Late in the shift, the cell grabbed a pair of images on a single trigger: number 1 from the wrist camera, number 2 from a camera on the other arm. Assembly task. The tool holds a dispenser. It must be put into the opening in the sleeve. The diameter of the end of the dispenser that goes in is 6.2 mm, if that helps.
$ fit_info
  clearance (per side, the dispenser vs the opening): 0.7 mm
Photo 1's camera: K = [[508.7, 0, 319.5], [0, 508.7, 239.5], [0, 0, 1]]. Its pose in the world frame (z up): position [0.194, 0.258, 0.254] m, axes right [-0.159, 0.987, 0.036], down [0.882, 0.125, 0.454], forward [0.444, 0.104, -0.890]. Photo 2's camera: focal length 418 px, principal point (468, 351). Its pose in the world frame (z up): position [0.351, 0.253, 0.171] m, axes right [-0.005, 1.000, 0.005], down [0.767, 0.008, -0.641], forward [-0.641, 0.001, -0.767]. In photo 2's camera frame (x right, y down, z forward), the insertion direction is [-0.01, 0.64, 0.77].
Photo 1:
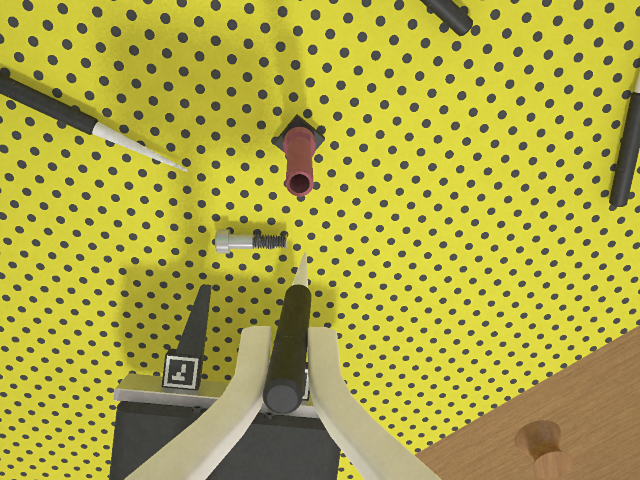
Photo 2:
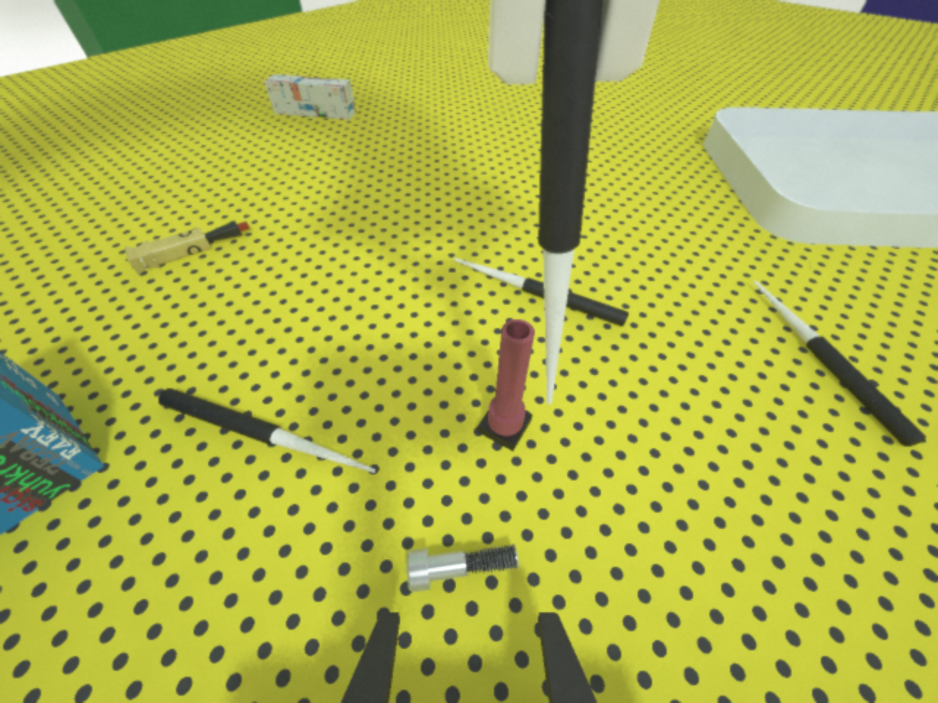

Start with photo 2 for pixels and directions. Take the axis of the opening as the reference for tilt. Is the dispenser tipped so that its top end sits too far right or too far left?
left

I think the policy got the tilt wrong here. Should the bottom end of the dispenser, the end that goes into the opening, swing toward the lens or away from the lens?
away

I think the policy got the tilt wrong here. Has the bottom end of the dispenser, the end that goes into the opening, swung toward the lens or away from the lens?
toward

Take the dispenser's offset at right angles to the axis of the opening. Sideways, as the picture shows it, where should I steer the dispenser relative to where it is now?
Further left

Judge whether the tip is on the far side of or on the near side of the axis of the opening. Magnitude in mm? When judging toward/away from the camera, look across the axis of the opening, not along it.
25.9 mm to the near side

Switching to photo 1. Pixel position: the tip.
(305, 253)

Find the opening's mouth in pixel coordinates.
(299, 183)

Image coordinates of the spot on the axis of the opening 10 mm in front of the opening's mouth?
(299, 193)

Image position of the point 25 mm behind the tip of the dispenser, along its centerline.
(301, 274)

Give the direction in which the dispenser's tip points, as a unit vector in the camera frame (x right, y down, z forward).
[0.02, -0.26, 0.96]

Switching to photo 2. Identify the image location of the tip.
(549, 402)

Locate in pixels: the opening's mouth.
(518, 330)

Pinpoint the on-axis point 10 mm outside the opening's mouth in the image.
(521, 307)

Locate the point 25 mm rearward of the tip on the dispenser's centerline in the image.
(553, 326)

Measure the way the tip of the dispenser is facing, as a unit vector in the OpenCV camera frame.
[0.08, 0.77, 0.63]

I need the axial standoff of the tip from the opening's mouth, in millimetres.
2.1

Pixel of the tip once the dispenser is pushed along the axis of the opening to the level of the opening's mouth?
(548, 406)

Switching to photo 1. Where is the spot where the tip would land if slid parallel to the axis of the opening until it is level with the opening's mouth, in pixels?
(305, 251)
